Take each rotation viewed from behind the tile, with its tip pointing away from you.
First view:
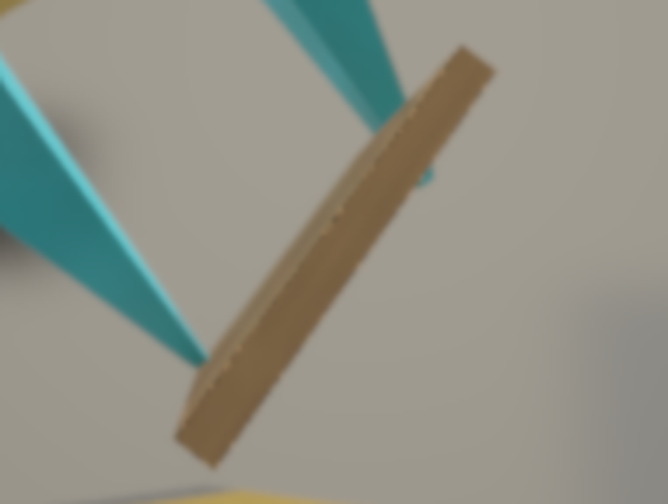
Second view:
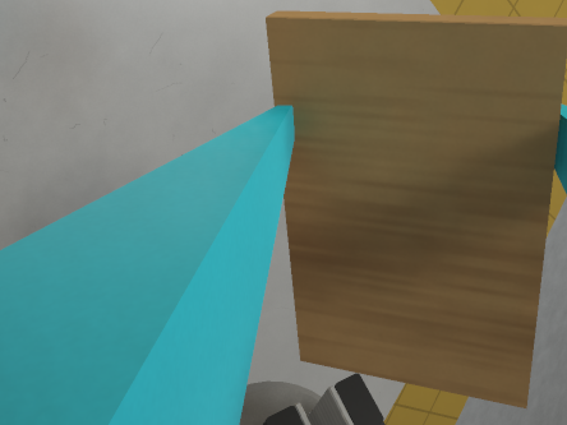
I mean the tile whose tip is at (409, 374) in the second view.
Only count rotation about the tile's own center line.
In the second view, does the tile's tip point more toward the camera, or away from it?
Away
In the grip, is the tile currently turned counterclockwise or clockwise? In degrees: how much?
Clockwise, 15°
